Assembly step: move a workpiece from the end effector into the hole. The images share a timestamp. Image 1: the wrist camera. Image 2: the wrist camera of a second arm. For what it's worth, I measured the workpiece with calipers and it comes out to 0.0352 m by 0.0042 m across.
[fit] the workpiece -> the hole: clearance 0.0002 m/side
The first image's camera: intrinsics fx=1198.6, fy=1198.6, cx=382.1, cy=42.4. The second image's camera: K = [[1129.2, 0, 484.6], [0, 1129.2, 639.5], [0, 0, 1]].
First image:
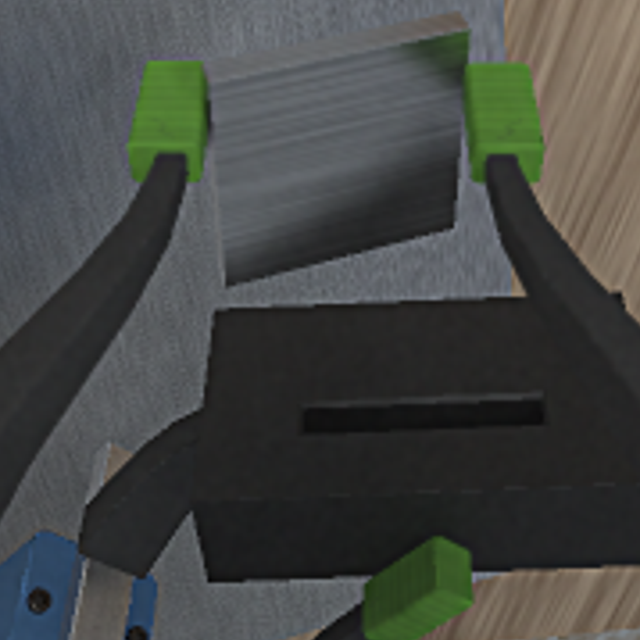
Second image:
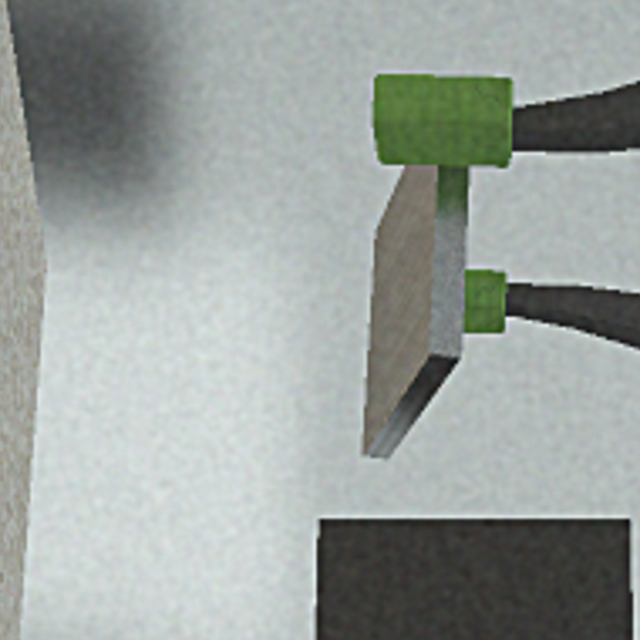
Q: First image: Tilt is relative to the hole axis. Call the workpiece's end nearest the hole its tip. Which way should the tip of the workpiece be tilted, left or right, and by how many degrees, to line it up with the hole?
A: Right, 4 degrees
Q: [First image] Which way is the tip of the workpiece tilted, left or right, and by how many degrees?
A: Left, 4 degrees
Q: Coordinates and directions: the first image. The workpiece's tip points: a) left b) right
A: a
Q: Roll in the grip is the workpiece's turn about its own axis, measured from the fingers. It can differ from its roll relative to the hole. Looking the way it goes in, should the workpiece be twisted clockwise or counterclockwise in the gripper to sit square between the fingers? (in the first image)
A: It should be twisted clockwise in the gripper.
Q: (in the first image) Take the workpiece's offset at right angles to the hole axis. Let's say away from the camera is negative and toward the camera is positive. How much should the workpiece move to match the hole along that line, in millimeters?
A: +14.2 mm
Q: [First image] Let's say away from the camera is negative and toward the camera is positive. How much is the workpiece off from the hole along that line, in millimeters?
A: -14.2 mm
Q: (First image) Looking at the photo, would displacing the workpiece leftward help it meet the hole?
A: No
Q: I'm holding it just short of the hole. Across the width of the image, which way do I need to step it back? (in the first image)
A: To the right.
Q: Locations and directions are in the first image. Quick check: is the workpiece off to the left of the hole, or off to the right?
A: It's off to the left.
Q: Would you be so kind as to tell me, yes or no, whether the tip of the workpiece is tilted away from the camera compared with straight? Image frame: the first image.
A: Yes
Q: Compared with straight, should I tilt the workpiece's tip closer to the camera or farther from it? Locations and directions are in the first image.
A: Closer to the camera.
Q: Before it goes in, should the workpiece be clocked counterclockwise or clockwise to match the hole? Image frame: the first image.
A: clockwise
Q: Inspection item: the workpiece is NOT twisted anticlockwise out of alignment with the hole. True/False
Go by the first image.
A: False
